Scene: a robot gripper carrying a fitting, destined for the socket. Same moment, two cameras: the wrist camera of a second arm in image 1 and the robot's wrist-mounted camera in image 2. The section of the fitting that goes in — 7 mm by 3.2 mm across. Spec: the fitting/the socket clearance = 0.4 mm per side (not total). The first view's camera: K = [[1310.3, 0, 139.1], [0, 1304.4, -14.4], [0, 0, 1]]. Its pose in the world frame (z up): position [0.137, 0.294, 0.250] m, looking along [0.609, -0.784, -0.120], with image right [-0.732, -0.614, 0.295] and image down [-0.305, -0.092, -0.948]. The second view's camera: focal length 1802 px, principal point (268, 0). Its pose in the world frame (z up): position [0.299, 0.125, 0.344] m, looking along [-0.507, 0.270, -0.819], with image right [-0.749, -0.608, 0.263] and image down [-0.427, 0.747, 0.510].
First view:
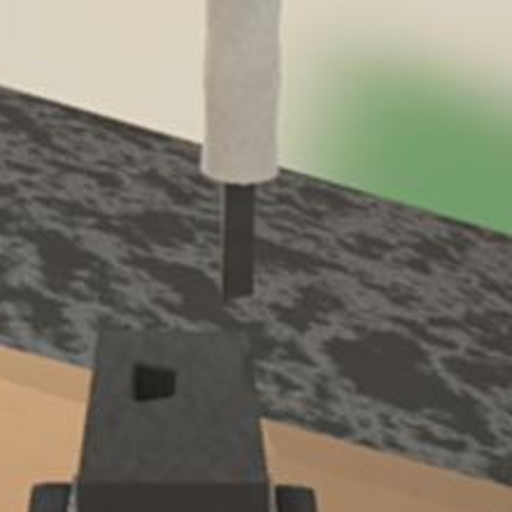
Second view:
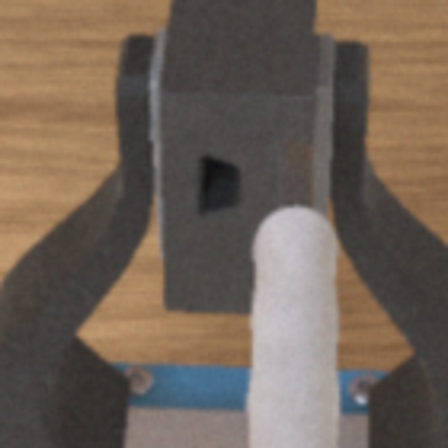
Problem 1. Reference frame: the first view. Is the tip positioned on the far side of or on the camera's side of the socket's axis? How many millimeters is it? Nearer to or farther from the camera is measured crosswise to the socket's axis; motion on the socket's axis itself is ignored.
Far side, 8.3 mm

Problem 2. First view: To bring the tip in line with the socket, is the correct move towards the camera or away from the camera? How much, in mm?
Towards, 8.3 mm

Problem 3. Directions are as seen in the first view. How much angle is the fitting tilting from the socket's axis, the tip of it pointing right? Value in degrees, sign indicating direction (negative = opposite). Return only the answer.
-1
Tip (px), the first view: (236, 287)
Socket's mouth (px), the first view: (154, 381)
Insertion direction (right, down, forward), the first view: [0.00, 0.99, 0.15]
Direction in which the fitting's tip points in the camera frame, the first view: [-0.01, 0.99, 0.15]
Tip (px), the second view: (297, 165)
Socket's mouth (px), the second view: (219, 186)
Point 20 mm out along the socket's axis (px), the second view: (206, 322)
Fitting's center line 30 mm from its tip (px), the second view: (294, 389)
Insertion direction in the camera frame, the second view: [0.03, -0.55, 0.83]
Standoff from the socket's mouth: 6.2 mm
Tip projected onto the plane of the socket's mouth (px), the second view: (298, 126)
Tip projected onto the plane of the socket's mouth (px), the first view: (235, 345)
